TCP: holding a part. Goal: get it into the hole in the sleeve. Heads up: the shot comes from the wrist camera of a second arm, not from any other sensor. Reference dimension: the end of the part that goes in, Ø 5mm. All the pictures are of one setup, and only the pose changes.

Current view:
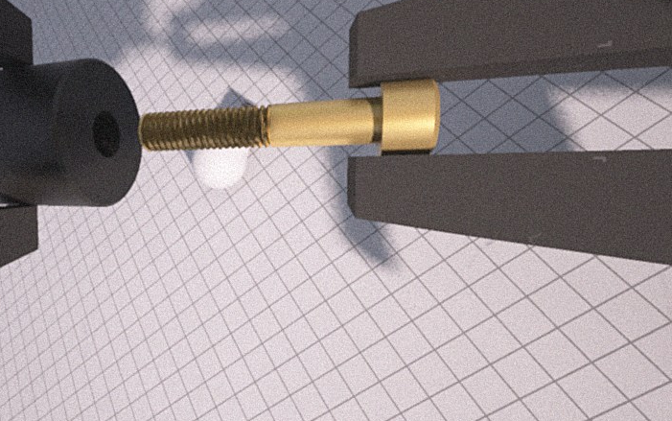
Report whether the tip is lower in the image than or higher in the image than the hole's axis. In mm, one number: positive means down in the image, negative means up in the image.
0
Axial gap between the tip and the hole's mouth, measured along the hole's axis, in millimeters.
6 mm

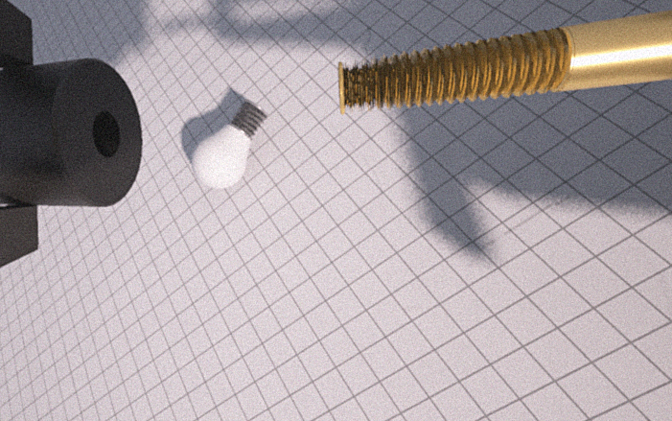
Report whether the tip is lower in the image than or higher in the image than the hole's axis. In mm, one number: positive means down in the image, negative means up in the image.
-3
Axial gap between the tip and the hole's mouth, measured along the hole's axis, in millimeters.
29 mm

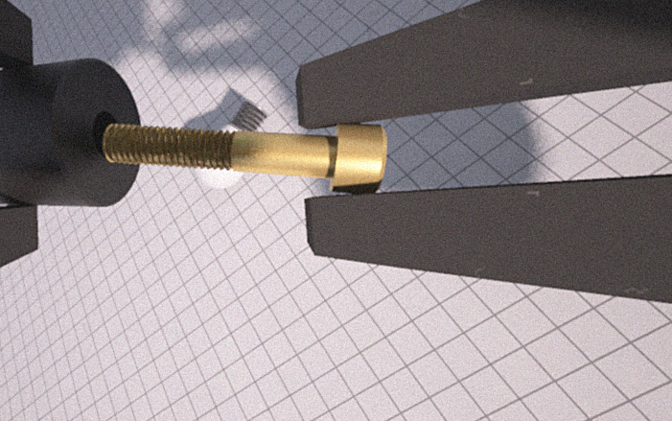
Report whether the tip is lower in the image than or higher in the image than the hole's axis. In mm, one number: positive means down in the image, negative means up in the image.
1
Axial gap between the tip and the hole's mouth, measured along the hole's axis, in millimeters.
2 mm

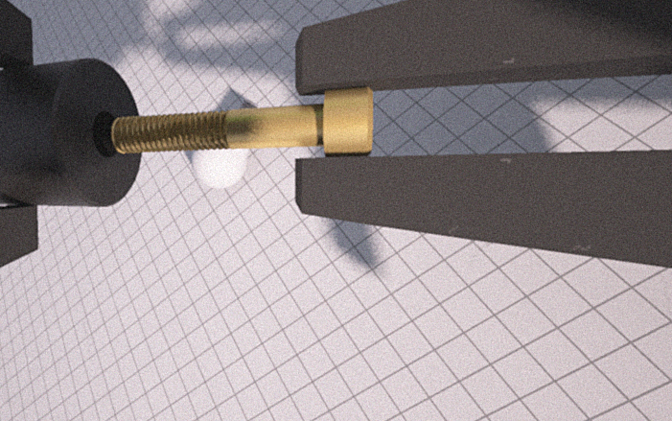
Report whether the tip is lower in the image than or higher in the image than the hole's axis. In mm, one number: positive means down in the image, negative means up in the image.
0
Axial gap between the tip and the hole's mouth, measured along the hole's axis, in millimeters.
1 mm
